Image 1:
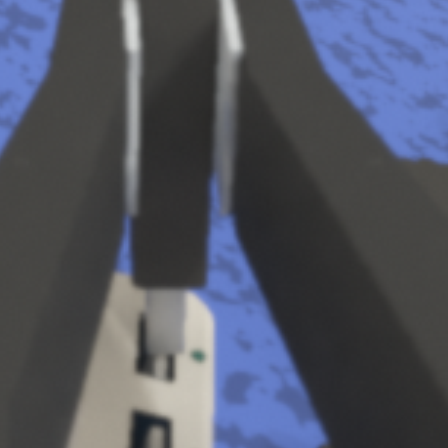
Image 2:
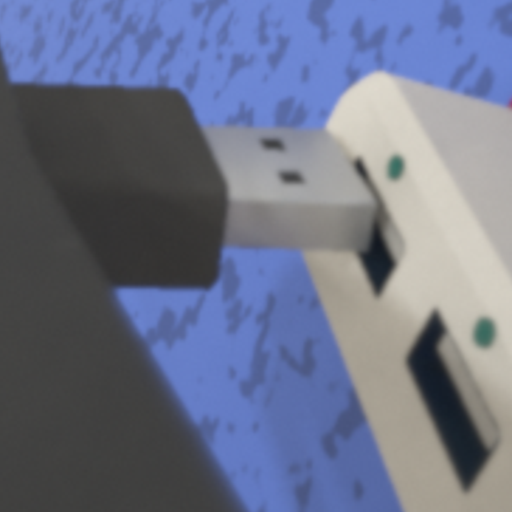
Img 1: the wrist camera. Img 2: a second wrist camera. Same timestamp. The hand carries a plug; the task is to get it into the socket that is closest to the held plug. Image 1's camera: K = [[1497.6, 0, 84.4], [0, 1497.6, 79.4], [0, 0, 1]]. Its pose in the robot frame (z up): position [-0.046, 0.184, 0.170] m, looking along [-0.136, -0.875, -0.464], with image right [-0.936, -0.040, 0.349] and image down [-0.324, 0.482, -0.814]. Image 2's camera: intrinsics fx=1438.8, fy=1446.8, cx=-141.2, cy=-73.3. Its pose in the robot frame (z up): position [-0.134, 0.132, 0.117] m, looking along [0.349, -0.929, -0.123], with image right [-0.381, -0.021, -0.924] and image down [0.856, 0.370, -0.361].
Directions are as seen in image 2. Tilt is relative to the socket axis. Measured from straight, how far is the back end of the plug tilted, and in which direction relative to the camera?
5°, away from the camera
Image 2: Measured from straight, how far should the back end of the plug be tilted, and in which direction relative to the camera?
5°, toward the camera
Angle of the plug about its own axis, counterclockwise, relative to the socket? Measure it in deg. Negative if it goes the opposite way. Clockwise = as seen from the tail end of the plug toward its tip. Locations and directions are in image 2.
5
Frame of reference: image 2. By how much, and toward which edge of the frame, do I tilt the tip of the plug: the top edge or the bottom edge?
14° toward the bottom edge
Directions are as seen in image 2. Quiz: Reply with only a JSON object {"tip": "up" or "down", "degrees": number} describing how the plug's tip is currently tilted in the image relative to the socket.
{"tip": "up", "degrees": 14}
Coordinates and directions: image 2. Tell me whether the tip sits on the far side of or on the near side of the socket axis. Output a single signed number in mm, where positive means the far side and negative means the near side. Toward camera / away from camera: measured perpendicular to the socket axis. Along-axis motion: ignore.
3
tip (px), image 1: [163, 324]
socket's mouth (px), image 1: [156, 346]
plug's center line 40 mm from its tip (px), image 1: [172, 48]
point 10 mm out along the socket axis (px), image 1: [179, 283]
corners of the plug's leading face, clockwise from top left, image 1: [144, 295], [178, 295], [183, 355], [147, 355]
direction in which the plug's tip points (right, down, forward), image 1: [0.00, 0.87, 0.50]
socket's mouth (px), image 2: [368, 224]
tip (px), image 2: [348, 188]
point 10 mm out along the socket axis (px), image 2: [247, 190]
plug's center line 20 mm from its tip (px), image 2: [99, 180]
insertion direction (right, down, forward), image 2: [0.96, 0.27, 0.08]
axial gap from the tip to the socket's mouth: 1 mm
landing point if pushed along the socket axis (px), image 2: [357, 190]
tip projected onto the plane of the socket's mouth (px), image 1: [161, 328]
